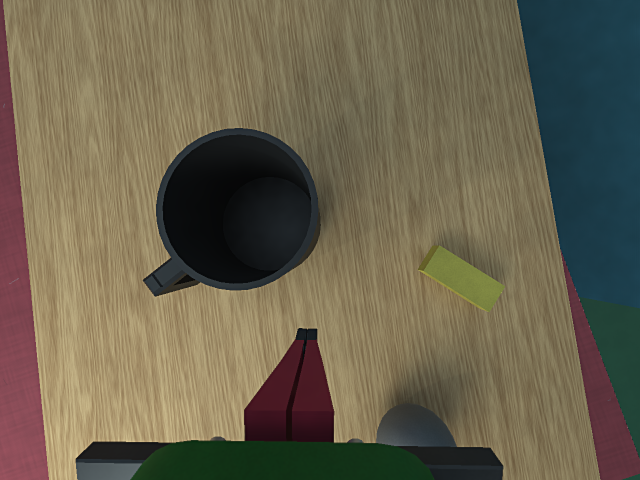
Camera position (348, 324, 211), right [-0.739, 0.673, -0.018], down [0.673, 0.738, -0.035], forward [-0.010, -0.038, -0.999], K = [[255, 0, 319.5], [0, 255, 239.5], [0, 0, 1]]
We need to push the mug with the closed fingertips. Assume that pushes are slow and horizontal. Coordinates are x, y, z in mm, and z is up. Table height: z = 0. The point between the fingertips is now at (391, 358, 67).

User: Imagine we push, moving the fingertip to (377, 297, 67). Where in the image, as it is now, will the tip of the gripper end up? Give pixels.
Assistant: (253, 247)

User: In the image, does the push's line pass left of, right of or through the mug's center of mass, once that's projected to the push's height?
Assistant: Through it

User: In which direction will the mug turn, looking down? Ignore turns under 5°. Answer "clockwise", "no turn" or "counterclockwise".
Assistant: no turn

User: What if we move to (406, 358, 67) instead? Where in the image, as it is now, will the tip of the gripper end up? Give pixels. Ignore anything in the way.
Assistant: (287, 363)

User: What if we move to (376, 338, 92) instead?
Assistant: (300, 310)

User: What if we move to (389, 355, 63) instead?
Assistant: (307, 335)

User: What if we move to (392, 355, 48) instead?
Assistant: (305, 331)
